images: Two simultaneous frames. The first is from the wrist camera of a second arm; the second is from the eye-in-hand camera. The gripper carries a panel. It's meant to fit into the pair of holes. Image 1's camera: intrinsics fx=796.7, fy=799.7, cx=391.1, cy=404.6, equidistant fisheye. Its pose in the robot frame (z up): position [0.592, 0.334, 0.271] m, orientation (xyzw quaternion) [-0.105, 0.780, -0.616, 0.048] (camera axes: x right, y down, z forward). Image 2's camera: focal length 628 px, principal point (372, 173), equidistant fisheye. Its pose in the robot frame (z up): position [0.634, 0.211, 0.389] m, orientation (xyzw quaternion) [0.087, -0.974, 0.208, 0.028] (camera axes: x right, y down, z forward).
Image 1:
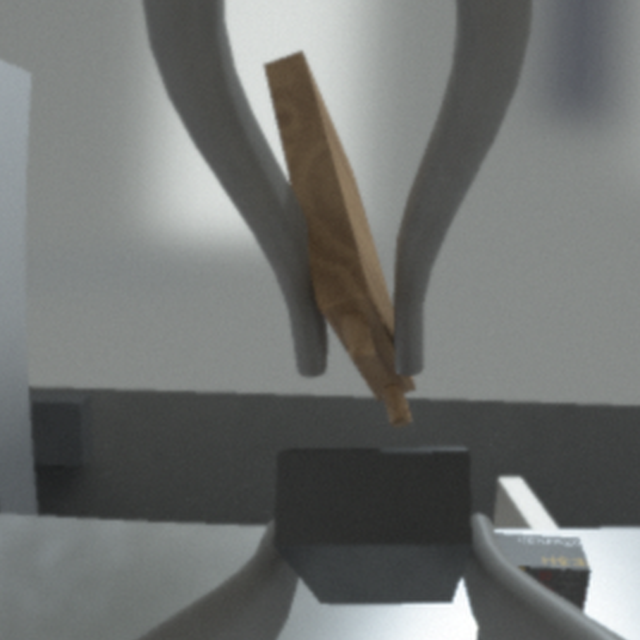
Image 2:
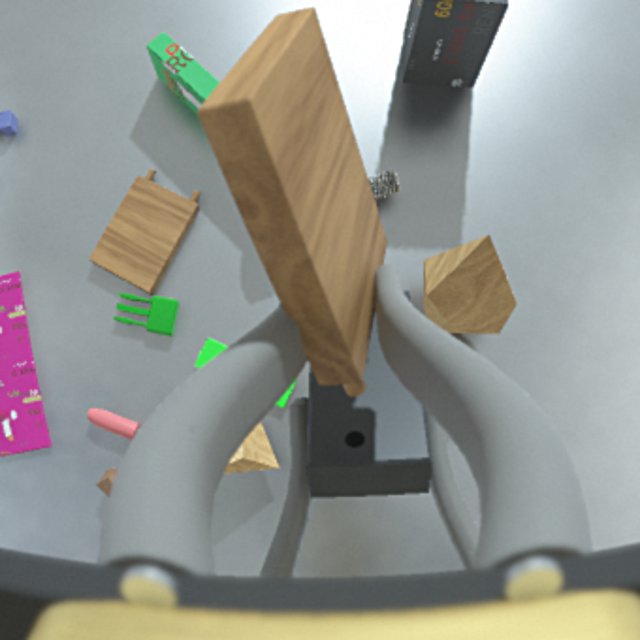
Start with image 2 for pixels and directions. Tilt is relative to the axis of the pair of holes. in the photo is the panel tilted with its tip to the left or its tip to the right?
right
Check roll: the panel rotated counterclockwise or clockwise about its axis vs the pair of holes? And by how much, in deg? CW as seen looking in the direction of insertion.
Clockwise, 10.1°
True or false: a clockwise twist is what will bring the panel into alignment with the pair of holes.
False
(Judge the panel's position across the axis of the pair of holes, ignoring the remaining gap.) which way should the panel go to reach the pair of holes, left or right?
left
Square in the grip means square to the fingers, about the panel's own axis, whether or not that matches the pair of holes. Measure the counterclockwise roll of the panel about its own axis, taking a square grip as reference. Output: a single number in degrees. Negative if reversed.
-10.2
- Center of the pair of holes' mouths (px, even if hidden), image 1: (362, 491)
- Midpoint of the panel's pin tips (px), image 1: (384, 395)
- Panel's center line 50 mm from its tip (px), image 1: (332, 198)
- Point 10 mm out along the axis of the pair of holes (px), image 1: (363, 441)
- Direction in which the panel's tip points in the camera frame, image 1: [0.24, 0.89, -0.38]
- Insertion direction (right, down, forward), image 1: [0.00, 0.92, -0.38]
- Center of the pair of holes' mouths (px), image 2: (353, 385)
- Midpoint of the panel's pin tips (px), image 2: (367, 333)
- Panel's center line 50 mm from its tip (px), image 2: (304, 161)
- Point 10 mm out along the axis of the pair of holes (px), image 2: (352, 360)
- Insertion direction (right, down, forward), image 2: [0.01, 0.86, 0.51]
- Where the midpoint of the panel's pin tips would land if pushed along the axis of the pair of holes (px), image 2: (368, 384)
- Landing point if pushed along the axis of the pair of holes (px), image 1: (384, 491)
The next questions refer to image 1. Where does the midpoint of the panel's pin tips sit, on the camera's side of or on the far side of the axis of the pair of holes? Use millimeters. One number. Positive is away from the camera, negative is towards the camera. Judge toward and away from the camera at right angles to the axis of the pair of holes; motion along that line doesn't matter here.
0
